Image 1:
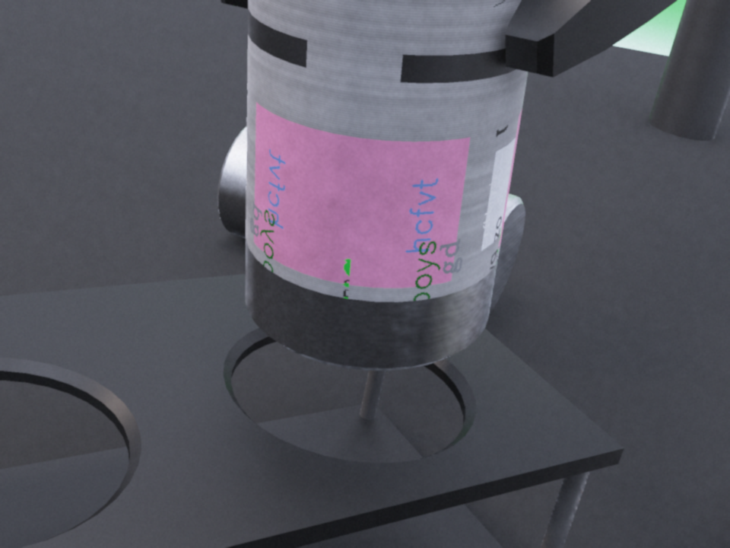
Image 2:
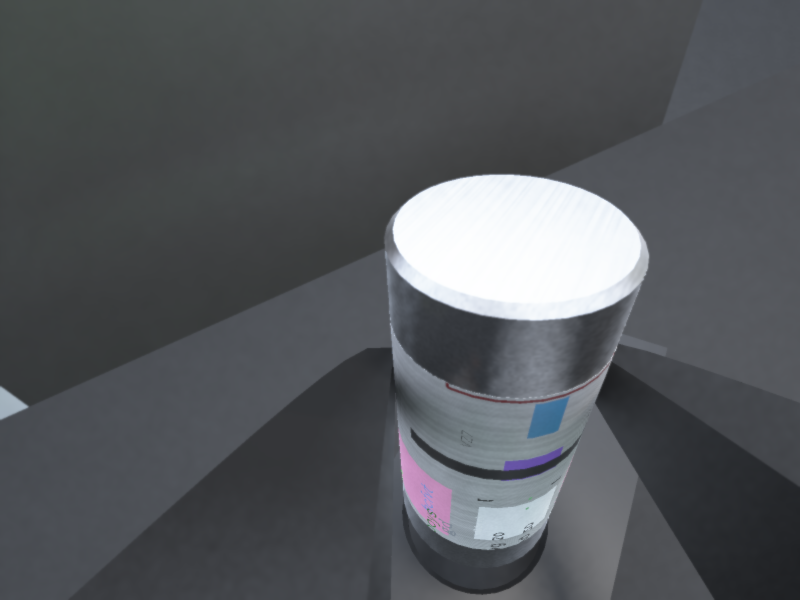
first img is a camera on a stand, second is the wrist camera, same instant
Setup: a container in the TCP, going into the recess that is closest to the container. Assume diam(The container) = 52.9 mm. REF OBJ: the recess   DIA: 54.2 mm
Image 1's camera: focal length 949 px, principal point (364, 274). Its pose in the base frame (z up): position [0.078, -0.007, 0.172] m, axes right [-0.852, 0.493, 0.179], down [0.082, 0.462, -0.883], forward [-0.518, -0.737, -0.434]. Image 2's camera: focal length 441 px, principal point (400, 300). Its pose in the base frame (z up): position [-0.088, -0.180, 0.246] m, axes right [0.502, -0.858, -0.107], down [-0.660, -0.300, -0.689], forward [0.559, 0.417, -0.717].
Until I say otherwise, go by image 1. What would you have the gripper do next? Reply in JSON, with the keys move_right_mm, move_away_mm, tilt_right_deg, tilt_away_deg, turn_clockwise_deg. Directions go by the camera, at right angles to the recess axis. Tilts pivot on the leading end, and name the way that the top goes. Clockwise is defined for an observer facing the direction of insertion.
{"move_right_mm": 0.0, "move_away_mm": 0.0, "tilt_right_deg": 6, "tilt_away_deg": 4, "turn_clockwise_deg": 0}
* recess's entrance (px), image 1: (351, 381)
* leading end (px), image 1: (366, 305)
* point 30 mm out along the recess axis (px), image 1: (375, 264)
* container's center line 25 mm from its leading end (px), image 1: (375, 202)
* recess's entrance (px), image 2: (473, 509)
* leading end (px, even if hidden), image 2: (474, 491)
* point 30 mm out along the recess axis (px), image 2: (474, 480)
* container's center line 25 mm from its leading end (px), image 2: (479, 455)
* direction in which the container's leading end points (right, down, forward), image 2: [0.04, 0.76, 0.65]
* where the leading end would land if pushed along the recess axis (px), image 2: (473, 509)
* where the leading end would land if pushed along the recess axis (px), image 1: (351, 381)
